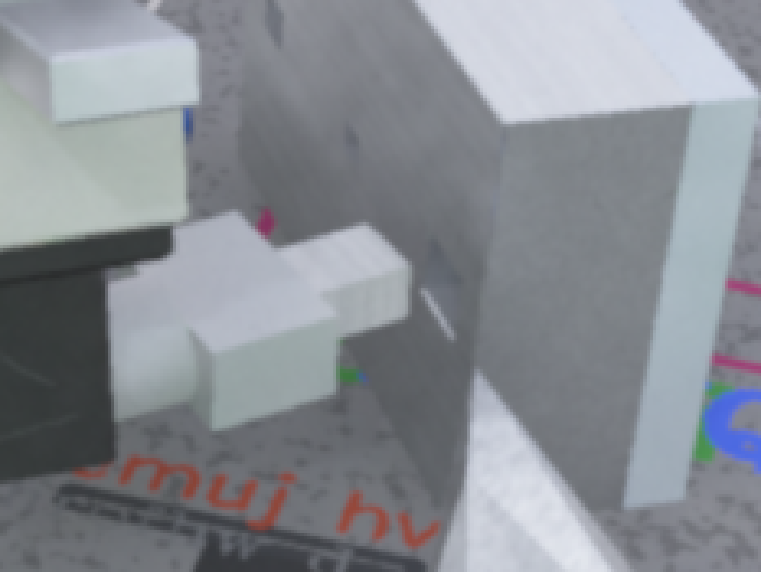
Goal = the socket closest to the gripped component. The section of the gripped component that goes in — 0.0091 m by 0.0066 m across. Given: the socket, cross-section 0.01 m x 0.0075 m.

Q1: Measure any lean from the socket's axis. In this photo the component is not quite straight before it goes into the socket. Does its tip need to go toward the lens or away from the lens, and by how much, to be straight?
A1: Toward the lens, 8°

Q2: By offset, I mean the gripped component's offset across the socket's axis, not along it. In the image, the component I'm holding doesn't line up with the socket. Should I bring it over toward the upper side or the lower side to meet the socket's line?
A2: lower

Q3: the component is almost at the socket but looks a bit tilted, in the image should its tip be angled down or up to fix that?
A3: its tip should be angled down.
